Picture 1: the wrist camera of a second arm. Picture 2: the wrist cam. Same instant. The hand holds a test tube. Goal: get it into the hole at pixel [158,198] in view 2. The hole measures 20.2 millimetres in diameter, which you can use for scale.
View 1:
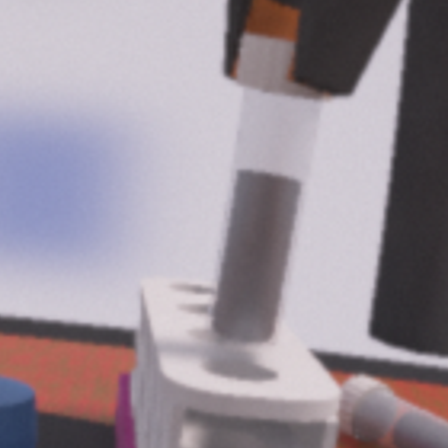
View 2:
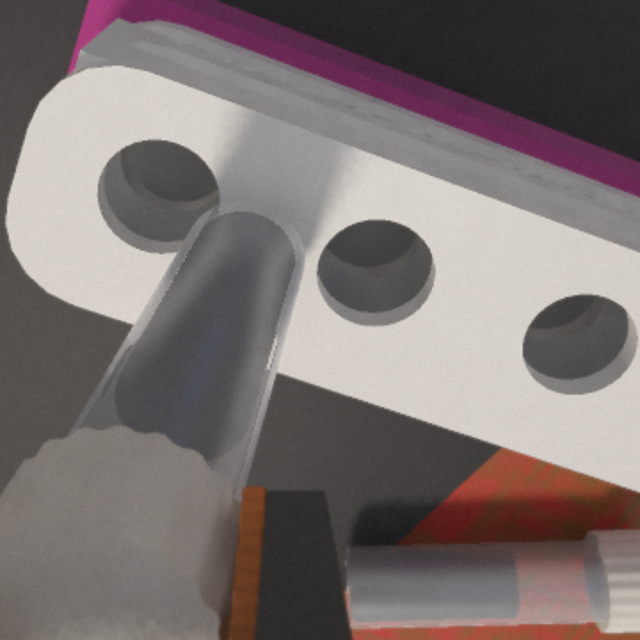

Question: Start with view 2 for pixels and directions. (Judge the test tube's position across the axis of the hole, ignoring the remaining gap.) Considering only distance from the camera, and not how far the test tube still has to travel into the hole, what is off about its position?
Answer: It is too far from the camera
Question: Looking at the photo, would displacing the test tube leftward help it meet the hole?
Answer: Yes
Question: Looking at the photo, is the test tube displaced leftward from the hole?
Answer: No
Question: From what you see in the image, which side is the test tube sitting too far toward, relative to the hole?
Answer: The right
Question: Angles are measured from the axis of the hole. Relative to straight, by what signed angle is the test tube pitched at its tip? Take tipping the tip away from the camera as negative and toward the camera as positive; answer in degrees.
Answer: +2°
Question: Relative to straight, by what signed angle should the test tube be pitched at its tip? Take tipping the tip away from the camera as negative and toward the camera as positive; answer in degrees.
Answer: -2°
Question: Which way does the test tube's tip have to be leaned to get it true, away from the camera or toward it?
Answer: Away
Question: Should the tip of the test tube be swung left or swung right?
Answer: It should be swung left.
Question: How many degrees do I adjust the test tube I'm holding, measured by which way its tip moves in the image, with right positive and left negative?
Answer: -6°
